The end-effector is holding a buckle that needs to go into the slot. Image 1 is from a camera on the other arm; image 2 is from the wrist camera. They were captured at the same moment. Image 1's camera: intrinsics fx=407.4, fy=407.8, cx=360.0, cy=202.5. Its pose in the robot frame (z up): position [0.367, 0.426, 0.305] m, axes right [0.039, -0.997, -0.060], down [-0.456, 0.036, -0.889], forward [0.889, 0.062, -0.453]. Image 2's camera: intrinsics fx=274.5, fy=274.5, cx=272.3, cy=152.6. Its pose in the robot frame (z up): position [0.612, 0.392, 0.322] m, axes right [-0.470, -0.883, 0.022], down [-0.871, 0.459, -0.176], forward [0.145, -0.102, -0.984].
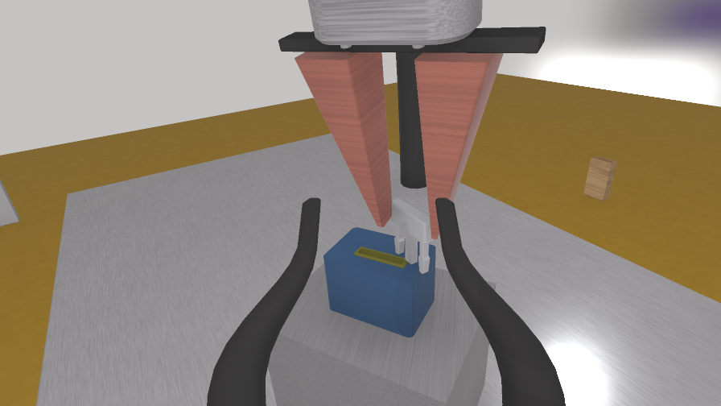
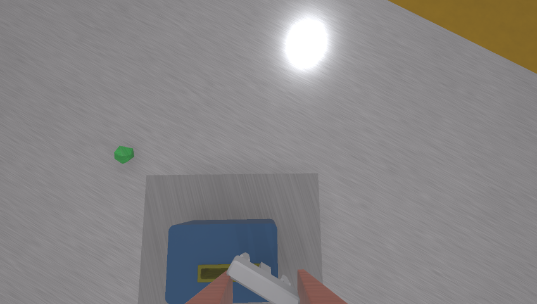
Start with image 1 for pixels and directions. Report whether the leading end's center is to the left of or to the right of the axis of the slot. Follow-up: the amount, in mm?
19 mm right
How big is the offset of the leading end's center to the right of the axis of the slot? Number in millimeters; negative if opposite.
19
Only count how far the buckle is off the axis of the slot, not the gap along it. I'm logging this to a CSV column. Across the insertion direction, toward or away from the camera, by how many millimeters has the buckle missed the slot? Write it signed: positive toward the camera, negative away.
7
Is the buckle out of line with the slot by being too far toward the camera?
Yes
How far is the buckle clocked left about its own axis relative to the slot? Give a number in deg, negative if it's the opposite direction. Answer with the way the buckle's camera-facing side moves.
30
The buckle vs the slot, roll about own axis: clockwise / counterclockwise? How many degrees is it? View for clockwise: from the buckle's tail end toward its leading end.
30 deg clockwise
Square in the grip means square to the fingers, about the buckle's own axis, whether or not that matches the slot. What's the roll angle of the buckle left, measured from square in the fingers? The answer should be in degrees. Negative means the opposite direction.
30
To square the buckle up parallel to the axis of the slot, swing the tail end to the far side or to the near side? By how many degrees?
0 deg
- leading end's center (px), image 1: x=411, y=261
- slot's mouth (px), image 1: x=381, y=256
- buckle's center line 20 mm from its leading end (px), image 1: x=411, y=234
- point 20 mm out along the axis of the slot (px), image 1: x=379, y=229
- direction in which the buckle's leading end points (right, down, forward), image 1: [0.06, 0.89, 0.45]
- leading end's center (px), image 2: x=263, y=268
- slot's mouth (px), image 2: x=228, y=273
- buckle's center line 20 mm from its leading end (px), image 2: x=263, y=277
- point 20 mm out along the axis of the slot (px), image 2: x=223, y=283
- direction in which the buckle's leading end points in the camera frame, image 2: [-0.02, 0.18, 0.98]
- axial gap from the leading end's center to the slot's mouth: 0 mm
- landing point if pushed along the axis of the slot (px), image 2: x=263, y=268
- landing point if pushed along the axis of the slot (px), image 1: x=411, y=261
